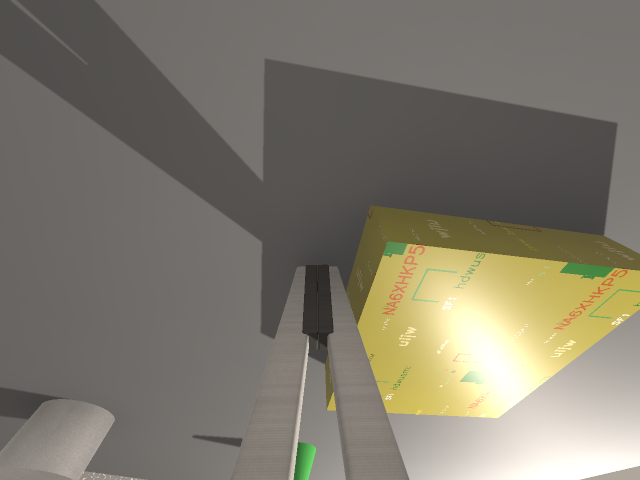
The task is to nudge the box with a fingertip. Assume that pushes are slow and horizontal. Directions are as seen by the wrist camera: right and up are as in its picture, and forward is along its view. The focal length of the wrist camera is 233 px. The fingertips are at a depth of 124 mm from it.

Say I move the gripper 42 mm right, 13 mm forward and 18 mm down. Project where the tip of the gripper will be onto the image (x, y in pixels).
[389, 301]

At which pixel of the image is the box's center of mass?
[447, 334]

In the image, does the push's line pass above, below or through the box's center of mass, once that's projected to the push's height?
Through it

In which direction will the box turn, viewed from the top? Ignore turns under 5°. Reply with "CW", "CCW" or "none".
none
